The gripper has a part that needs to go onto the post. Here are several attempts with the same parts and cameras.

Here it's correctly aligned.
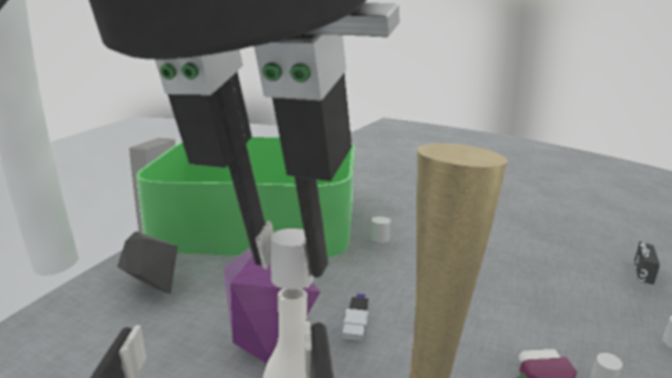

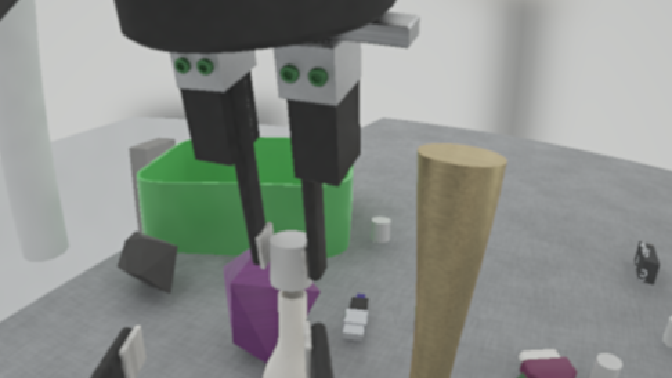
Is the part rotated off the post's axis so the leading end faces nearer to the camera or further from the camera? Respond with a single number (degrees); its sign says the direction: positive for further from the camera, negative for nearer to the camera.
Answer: 0
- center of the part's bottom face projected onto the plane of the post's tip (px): (291, 293)
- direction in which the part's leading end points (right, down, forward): [0.00, 0.88, 0.48]

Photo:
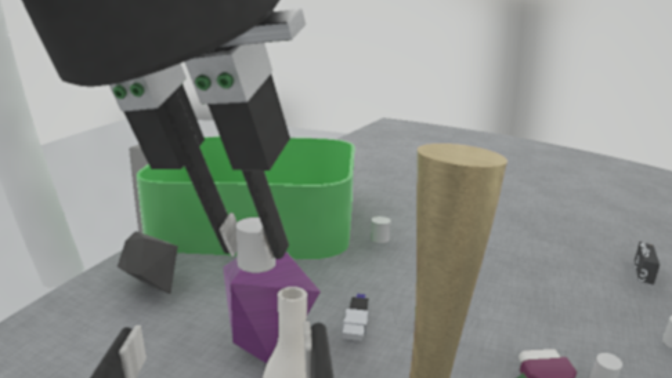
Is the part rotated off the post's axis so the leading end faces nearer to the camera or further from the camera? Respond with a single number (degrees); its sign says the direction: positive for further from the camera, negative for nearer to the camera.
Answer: 1
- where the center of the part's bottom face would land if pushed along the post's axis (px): (256, 269)
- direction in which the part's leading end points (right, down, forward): [-0.02, 0.87, 0.49]

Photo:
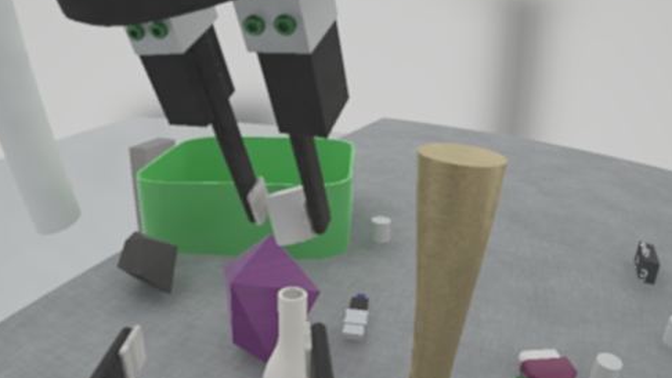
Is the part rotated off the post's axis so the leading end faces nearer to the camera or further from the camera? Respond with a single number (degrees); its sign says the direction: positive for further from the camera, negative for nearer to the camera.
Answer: -14
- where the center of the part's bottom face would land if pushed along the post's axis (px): (298, 298)
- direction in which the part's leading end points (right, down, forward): [0.26, 0.93, 0.25]

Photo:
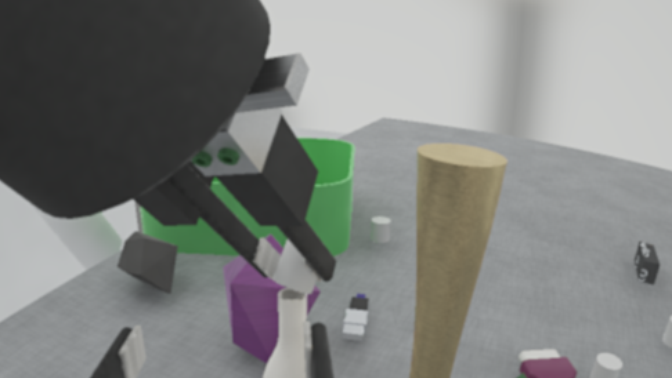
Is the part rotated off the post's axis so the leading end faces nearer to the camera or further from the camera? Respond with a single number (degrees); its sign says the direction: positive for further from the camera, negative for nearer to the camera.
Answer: -18
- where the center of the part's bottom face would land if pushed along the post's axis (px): (292, 294)
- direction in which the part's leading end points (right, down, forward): [-0.36, 0.92, 0.17]

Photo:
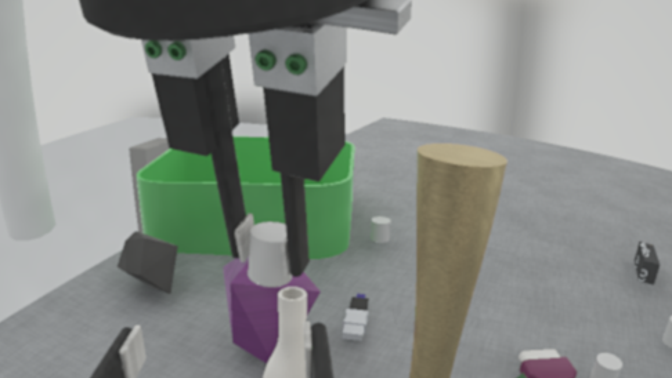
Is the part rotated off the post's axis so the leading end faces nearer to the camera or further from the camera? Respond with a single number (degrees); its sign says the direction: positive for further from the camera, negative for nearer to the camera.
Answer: 3
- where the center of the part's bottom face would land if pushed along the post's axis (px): (270, 303)
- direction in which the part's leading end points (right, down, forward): [-0.10, 0.85, 0.52]

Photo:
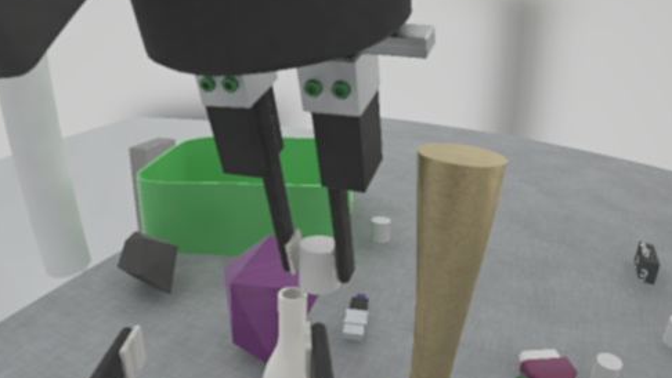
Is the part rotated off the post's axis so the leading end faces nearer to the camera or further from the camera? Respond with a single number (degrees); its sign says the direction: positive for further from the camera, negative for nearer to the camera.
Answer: 0
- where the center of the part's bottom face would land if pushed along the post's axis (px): (319, 288)
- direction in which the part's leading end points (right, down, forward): [-0.01, 0.88, 0.48]

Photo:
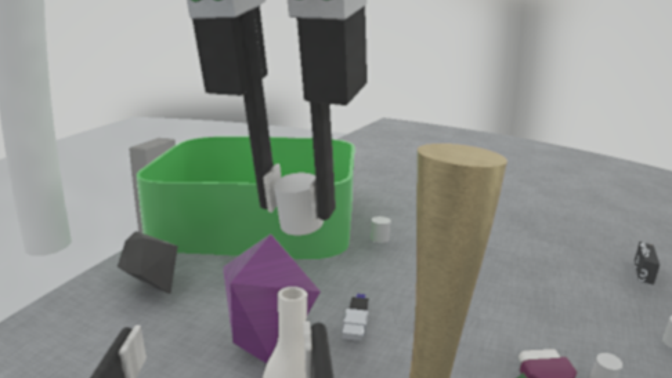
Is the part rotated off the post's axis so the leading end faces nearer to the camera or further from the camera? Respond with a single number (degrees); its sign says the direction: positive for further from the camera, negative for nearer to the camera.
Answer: 8
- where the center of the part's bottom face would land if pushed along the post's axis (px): (301, 284)
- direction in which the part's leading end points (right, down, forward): [0.12, 0.79, 0.60]
